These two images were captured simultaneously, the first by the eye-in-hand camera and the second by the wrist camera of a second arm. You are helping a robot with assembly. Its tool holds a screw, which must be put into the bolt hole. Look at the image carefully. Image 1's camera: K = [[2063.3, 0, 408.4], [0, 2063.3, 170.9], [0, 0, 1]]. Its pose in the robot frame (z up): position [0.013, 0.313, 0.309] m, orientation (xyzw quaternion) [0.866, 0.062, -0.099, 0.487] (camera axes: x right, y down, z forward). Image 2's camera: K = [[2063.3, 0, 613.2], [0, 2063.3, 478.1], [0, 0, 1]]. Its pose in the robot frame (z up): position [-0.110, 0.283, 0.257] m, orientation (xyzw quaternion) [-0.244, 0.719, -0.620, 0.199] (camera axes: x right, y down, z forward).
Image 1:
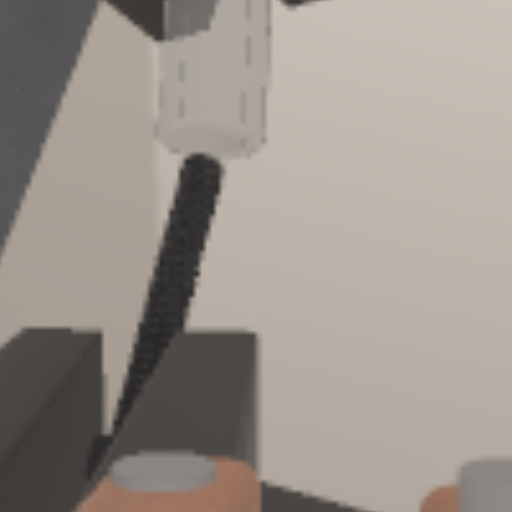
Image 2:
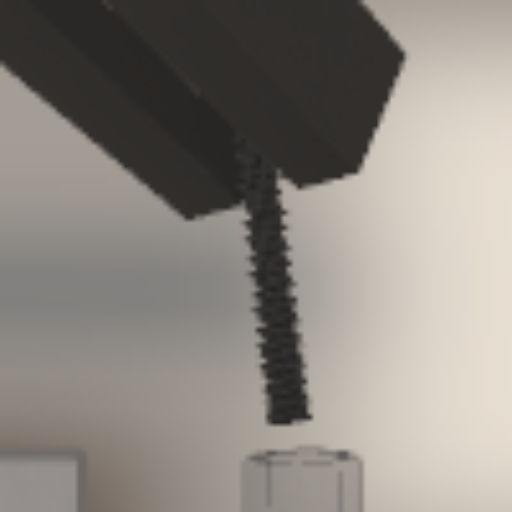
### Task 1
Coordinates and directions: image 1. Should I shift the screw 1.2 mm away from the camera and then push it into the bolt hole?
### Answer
No. Tilt the screw's back end 9° right and 14° away from the camera, pivoting on its tip. Then make that move, and slide it straight in.

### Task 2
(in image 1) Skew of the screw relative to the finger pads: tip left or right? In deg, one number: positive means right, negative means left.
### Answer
8
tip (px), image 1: (203,165)
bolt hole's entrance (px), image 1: (210,143)
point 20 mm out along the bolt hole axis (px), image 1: (195,426)
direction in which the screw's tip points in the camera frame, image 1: [0.15, -0.80, 0.58]
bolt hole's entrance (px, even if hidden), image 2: (302,456)
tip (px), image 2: (289,421)
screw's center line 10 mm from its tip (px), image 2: (270,261)
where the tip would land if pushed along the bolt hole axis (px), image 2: (290,454)
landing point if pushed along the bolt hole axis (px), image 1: (205,136)

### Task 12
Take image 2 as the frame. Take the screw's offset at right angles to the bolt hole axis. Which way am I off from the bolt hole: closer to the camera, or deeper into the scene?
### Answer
Closer to the camera.

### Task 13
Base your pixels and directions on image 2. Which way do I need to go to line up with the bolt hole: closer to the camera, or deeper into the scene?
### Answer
Deeper into the scene.

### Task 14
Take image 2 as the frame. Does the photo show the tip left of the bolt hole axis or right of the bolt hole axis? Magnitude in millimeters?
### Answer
0.7 mm left
